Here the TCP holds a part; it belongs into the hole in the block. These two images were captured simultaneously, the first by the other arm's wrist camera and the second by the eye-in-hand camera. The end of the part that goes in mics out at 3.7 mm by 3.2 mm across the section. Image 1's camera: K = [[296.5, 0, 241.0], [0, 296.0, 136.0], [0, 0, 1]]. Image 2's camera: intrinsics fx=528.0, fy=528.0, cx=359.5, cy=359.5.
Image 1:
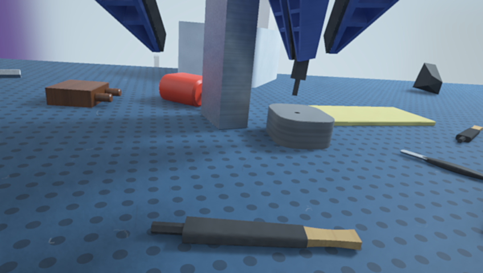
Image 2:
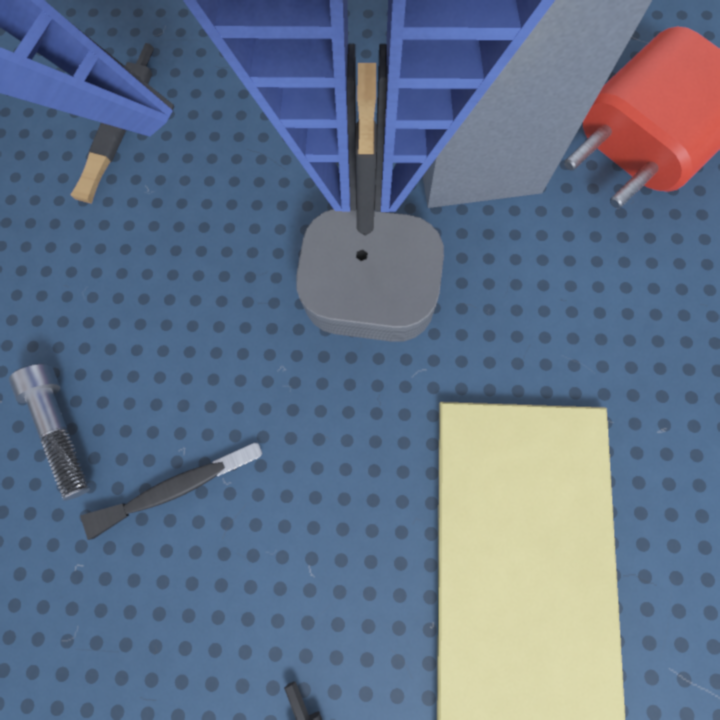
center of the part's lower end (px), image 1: (294, 95)
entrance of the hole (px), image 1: (297, 112)
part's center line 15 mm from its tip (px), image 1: (299, 71)
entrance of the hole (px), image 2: (361, 255)
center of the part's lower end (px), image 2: (365, 229)
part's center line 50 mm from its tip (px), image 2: (366, 132)
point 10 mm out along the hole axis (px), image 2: (360, 241)
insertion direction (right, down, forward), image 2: [0.04, 0.21, 0.98]
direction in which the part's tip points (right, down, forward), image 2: [0.01, 0.13, 0.99]
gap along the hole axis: 11 mm
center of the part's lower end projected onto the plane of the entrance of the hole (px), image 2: (366, 245)
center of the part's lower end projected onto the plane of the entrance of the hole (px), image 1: (292, 112)
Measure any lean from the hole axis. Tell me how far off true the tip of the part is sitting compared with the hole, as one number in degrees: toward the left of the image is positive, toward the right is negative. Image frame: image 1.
3°
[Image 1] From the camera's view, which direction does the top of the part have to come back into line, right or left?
Left
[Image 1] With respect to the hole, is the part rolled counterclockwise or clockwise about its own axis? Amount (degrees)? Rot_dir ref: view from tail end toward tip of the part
counterclockwise, 7°
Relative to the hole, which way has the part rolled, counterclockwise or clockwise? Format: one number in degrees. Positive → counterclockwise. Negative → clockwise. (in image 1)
7
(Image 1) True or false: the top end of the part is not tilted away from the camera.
False
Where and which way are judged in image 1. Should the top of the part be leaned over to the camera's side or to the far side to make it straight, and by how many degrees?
To the camera's side, 4 degrees.
